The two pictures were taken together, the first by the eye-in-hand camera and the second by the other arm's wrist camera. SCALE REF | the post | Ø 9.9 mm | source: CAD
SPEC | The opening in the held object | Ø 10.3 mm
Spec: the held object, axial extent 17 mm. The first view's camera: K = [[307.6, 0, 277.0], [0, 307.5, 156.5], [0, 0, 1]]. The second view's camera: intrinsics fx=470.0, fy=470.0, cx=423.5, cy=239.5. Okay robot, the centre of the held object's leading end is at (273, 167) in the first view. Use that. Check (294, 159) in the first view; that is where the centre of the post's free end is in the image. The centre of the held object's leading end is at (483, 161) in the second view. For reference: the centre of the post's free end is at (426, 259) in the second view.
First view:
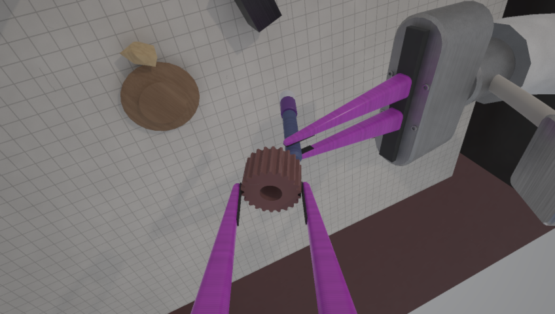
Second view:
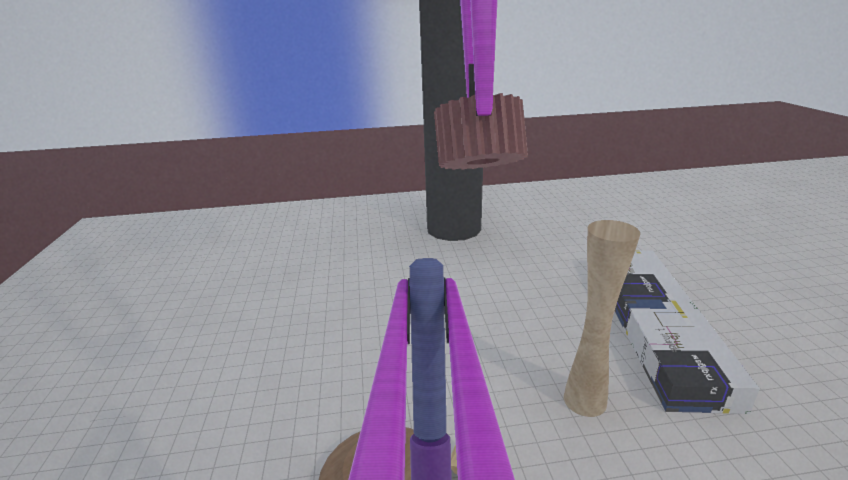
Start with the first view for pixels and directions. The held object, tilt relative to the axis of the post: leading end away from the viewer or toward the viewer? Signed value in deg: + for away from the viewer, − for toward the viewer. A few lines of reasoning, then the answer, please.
If it were straight, the held object would be seen about 40° from end-on
It's seen about 44° from end-on
Its rear end leans 44 - 40 = 4° away from the viewer, so its leading end points toward the viewer
Answer: -4
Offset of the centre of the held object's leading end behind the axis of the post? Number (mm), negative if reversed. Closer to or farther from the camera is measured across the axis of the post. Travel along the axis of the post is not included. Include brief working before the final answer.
The first view: leading end at (273, 167), post at (294, 159)
The second view: leading end at (483, 161), post at (426, 259)
Let g be the gap along the axis, d the offset away from the first view's camera, and s the offset to the right in the first view
s ≈ -11.4 mm
In the first view it looks 2.6 mm out along the axis: 0.62 g + 0.78 d + 0.04 s = 2.6
In the second view it looks 29.8 mm out along the axis: 0.99 g - 0.01 d - 0.13 s = 29.8
Solving: g = 28.4 mm, d = -18.7 mm
Answer: -18.7
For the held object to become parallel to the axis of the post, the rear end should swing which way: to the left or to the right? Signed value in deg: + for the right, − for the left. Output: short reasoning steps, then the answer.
Leading end at (273, 167)
10 mm back along its center line: (272, 182)
If it were straight, that would be at (273, 181)
The difference has a component of 2.0 px to the left
At about 2.15 px/mm, that's 2.0 / 2.15 = 0.9 mm
Its rear end leans asin(0.9 / 10) = 5° that way, so its leading end points to the right
Answer: 5
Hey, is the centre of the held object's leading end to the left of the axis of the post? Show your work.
Leading end at (273, 167), post at (294, 159)
Gap along the axis ≈ 28.5 mm
Pushed straight on, it lands at (272, 135)
Its miss has a component of 19.7 px to the left
Scale that way ≈ 1.72 px/mm
Offset = 19.7 / 1.72 = 11.5 mm
Answer: yes
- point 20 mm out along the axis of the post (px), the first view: (296, 182)
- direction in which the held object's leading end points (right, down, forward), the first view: [0.06, -0.67, 0.74]
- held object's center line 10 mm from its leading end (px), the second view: (480, 129)
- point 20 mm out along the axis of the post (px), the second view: (424, 189)
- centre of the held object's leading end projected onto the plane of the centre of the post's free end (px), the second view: (484, 253)
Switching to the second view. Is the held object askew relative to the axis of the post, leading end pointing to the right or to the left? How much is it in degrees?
4° right
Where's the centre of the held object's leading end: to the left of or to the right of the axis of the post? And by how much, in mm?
17.4 mm right
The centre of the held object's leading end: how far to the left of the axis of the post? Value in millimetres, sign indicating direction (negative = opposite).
-17.4
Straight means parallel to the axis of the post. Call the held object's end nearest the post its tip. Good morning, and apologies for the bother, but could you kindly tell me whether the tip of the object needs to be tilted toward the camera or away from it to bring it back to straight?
Away
